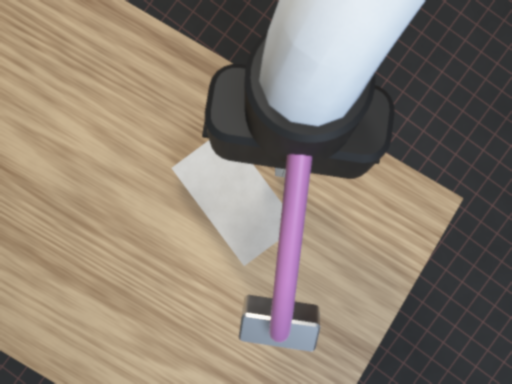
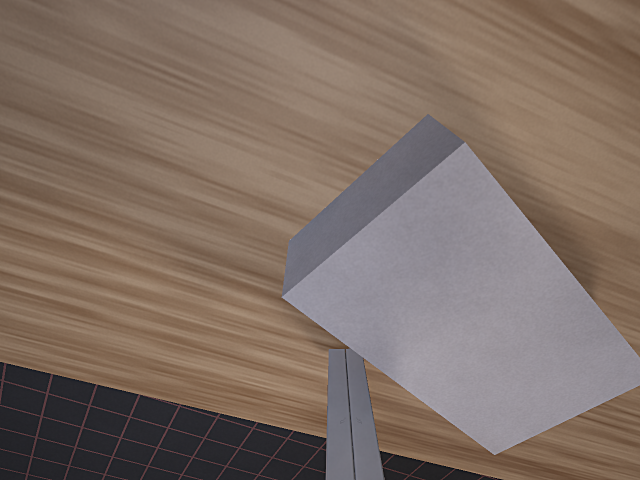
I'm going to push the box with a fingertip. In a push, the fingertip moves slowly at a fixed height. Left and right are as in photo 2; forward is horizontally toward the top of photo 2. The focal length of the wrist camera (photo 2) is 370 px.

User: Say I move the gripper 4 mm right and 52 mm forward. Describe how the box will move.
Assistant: It slides, and turns clockwise by about 25° (seen from above).

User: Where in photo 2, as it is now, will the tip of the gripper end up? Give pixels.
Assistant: (364, 240)

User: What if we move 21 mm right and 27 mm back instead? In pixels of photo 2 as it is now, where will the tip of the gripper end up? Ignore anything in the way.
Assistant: (395, 410)

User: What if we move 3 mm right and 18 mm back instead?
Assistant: (350, 394)

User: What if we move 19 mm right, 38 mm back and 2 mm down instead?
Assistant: (386, 421)
